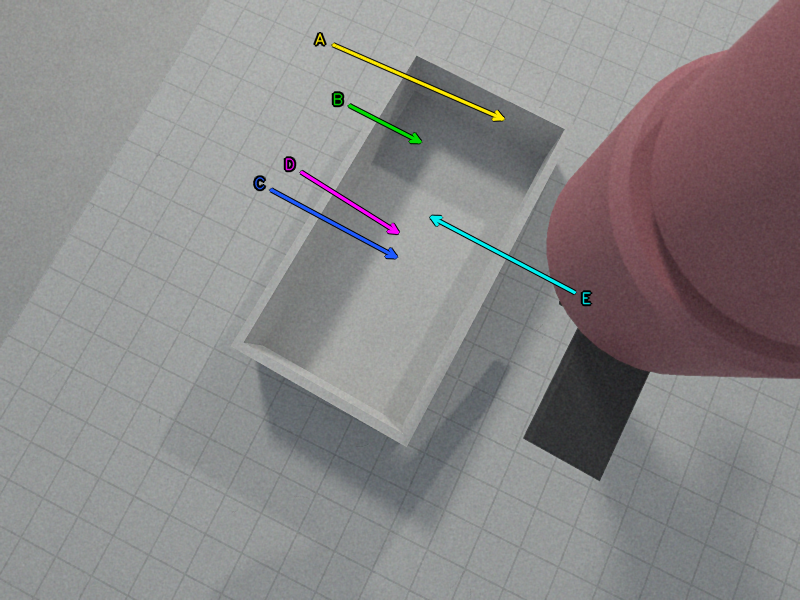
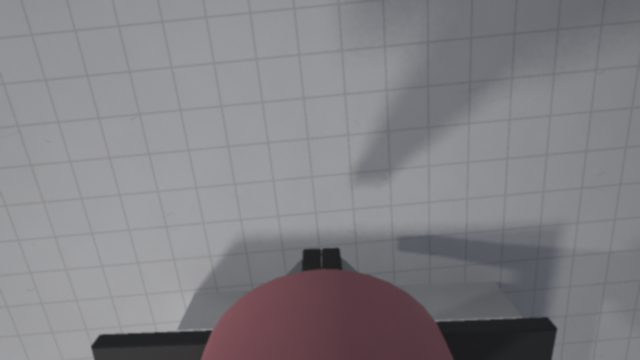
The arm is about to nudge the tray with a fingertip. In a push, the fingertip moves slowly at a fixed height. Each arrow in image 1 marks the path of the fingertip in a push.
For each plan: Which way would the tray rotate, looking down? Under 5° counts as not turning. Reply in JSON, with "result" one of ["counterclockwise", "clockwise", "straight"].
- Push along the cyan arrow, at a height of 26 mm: {"result": "counterclockwise"}
